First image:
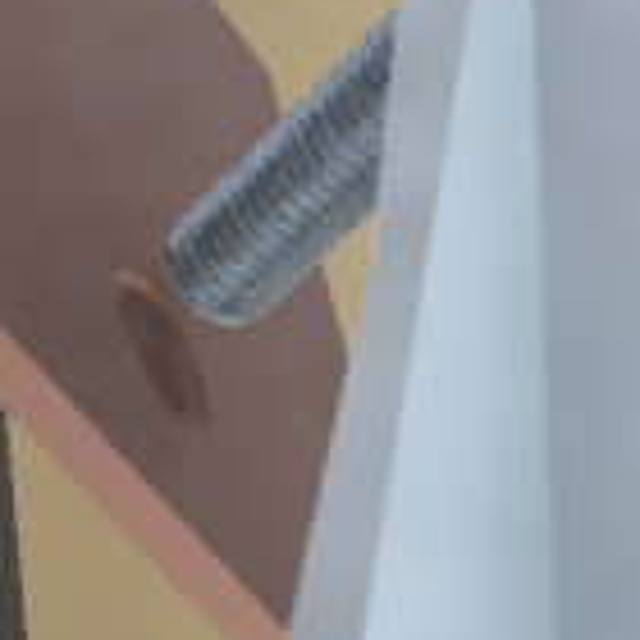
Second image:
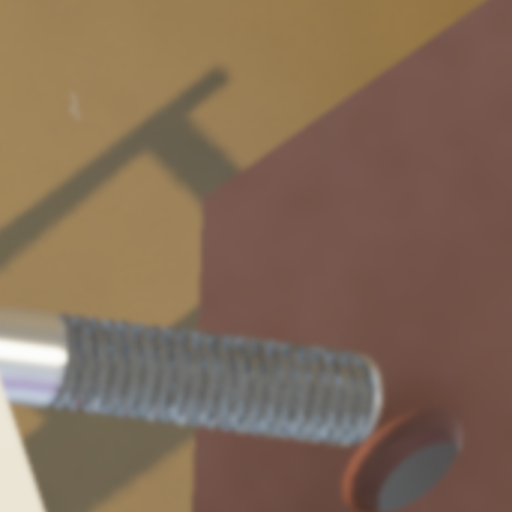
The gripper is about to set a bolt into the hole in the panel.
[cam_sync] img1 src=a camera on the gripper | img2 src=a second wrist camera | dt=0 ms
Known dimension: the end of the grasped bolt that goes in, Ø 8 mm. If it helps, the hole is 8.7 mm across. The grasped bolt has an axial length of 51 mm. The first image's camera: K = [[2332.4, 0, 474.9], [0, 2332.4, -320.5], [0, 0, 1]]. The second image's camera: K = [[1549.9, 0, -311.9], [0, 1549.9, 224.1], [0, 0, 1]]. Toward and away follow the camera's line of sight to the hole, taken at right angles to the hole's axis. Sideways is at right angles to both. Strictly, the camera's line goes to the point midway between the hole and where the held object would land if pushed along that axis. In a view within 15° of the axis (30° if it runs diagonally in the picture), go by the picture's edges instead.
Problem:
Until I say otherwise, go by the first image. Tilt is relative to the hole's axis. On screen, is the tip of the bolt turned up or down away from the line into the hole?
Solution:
down
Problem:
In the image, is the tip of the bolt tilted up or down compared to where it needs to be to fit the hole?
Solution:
down
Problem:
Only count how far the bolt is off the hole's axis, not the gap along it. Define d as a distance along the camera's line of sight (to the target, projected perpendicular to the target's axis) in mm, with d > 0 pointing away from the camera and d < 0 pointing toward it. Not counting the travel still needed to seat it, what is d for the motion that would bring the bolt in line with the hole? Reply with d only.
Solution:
-3
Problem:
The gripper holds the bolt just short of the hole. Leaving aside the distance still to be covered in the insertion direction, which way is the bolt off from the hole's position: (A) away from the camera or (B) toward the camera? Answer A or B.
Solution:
A
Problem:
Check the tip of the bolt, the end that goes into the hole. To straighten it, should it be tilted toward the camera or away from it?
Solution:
Toward the camera
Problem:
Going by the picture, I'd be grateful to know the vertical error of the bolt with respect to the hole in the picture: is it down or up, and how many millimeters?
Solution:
Up, 3 mm
